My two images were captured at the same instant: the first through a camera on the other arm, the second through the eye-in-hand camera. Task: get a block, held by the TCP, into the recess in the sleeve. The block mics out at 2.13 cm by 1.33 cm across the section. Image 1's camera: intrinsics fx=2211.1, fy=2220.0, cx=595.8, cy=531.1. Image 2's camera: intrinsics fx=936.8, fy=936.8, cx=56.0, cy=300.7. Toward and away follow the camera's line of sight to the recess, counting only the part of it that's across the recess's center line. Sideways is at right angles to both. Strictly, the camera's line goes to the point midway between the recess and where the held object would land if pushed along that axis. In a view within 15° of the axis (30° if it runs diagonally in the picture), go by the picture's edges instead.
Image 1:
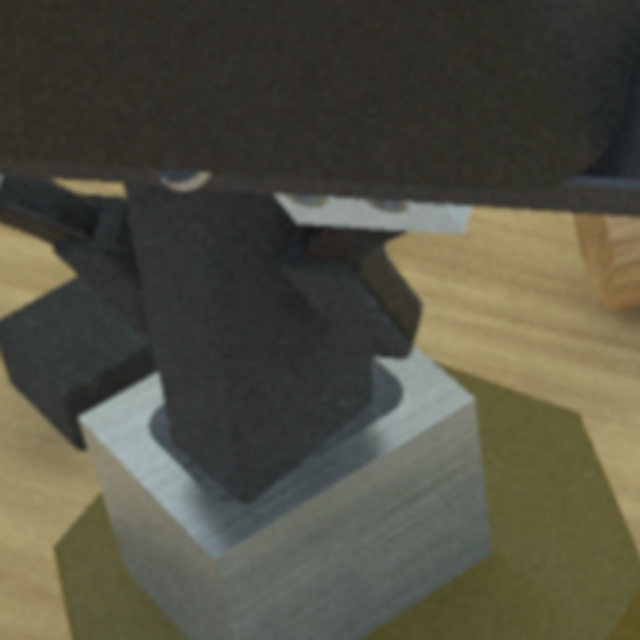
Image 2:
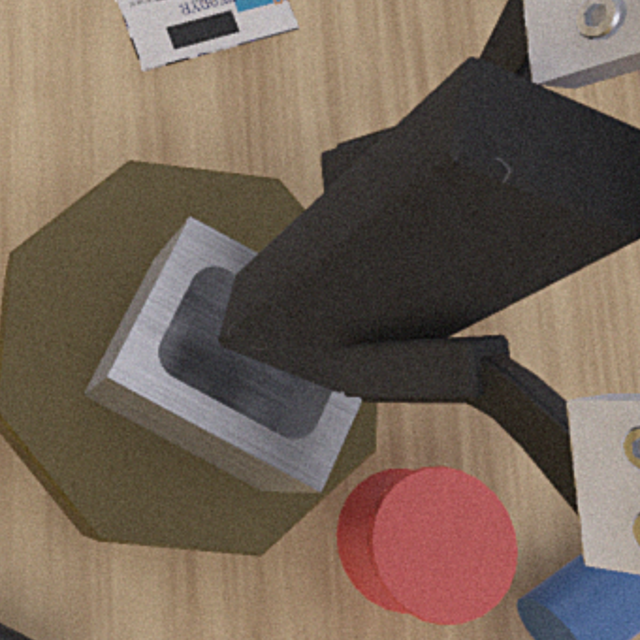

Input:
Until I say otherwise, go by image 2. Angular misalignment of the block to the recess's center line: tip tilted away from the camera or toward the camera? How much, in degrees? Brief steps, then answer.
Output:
If it were straight, the block would be seen about 22° from end-on
It's seen about 33° from end-on
Its back end leans 33 - 22 = 11° away from the camera, so its tip points toward the camera
=> toward, 11°
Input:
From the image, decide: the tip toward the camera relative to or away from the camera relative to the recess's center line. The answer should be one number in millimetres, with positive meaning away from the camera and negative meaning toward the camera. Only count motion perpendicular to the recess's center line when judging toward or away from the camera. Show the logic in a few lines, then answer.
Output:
Image 2: tip at x=287, y=333, recess at x=254, y=351
Image 1: tip at x=273, y=421, recess at x=276, y=408
Let g be the gap along the axis, d the offset away from image 2's camera, and s the offset downward in image 2
s ≈ -0.4 mm
In image 2 it looks 5.8 mm out along the axis: 0.33 g + 0.94 d = 5.8
In image 1 it looks -1.5 mm out along the axis: 0.7 g - 0.7 d + 0.14 s = -1.5
Solving: g = 3.0 mm, d = 5.1 mm
=> 5.1
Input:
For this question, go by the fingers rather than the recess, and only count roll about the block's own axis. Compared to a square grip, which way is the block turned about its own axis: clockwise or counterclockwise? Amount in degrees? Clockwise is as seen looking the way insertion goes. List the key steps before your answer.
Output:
Across its tip, its midline runs from x=229, y=310 to x=344, y=356
Square in the fingers, that would run from x=229, y=338 to x=343, y=328
So it's rolled about 27° clockwise
=> clockwise, 27°
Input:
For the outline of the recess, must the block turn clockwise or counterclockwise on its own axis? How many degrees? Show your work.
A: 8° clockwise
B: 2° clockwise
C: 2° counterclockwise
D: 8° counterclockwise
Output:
Across its tip, its midline runs from x=229, y=310 to x=344, y=356
Matched to the recess, that would run from x=232, y=302 to x=342, y=364
So it's rolled about 8° counterclockwise
=> A
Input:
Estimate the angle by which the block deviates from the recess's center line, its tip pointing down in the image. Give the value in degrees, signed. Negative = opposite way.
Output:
5
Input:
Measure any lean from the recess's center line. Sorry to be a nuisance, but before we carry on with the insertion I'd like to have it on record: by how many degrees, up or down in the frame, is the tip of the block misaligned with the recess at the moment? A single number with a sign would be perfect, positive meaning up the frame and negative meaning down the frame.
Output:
-5°
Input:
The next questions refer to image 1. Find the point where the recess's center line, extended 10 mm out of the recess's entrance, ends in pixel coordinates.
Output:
x=263, y=348
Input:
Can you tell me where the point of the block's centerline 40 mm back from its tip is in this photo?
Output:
x=250, y=208
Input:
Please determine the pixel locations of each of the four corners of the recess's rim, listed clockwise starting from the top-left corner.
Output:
x=134, y=419, x=323, y=310, x=418, y=396, x=226, y=513
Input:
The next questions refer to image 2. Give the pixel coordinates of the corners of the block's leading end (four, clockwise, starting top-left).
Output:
x=238, y=277, x=351, y=323, x=337, y=390, x=220, y=343
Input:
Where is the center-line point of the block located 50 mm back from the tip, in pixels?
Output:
x=496, y=186
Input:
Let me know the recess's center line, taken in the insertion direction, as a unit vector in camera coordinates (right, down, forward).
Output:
[-0.10, 0.19, 0.98]
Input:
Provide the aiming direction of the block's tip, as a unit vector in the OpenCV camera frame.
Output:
[-0.22, 0.35, 0.91]
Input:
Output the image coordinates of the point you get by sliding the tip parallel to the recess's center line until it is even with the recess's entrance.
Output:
x=280, y=336
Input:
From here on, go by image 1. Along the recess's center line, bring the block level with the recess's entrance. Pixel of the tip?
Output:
x=277, y=439
